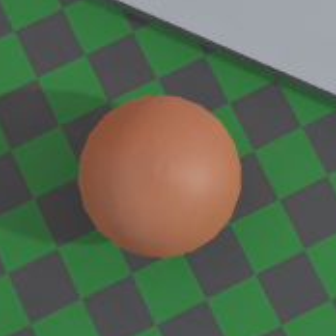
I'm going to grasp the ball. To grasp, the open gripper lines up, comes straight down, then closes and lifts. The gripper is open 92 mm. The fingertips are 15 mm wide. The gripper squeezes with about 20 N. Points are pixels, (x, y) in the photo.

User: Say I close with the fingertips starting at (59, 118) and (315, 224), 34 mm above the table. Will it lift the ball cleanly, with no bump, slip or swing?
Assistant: Yes.
